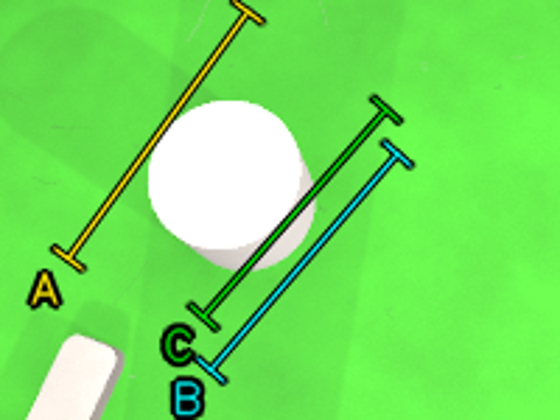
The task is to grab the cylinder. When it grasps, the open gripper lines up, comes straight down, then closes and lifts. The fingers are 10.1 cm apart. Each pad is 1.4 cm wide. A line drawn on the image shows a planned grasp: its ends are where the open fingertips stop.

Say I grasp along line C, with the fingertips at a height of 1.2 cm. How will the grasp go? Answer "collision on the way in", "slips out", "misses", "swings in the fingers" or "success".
success
